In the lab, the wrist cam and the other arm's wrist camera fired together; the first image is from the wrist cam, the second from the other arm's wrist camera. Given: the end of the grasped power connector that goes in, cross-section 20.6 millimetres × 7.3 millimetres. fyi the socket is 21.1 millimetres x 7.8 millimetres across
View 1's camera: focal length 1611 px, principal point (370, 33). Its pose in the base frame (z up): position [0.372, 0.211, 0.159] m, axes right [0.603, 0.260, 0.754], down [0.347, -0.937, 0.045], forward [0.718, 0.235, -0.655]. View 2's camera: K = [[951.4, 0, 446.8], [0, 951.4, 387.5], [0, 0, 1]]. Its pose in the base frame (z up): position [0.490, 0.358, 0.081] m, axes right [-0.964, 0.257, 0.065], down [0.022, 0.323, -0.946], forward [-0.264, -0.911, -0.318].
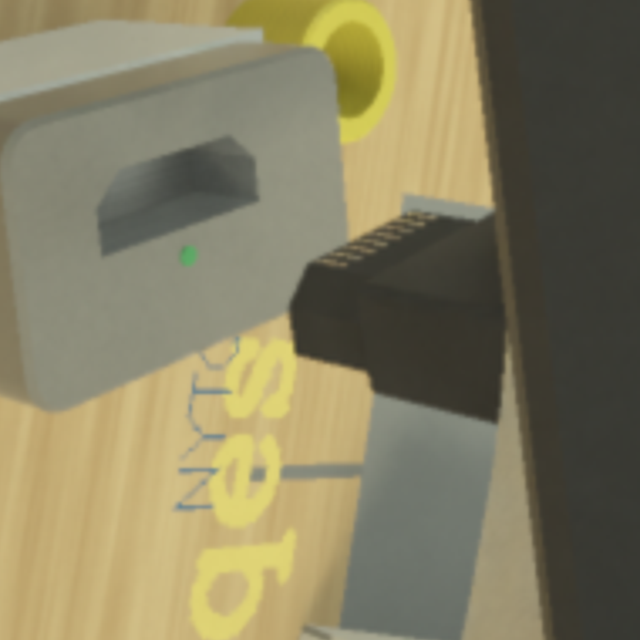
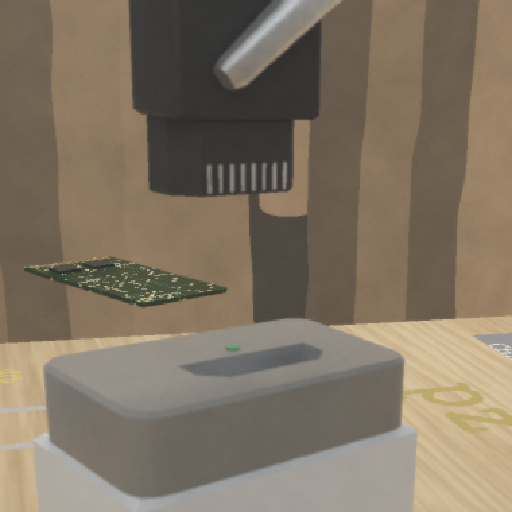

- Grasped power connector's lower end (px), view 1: (363, 273)
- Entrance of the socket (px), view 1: (180, 190)
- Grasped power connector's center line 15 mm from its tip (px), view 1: (497, 298)
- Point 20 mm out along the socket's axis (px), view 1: (329, 214)
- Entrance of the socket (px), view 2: (259, 360)
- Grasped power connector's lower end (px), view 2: (231, 191)
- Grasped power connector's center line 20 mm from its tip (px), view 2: (230, 33)
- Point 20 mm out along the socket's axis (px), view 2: (260, 217)
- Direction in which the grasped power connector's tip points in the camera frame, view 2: [-0.06, 0.95, 0.32]
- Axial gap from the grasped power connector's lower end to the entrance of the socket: 23 mm
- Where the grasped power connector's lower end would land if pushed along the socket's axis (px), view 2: (232, 352)
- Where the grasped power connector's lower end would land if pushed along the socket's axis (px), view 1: (192, 240)
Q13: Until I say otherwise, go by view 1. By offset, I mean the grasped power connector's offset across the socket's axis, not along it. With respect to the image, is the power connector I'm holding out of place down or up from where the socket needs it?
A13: down
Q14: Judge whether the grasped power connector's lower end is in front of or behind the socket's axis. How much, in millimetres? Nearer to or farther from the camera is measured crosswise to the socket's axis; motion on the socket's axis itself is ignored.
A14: Behind, 3 mm
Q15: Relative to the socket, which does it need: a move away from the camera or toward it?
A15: toward
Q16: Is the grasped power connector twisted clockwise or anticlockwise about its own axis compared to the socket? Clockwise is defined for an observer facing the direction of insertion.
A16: Anticlockwise
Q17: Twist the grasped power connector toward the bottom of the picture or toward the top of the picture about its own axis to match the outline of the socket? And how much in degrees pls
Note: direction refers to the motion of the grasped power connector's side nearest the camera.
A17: Up, 4°
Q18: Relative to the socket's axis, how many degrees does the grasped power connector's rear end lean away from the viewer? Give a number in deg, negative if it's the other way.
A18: 0
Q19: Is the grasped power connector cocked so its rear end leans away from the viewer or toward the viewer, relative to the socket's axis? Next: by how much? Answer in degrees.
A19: 0°
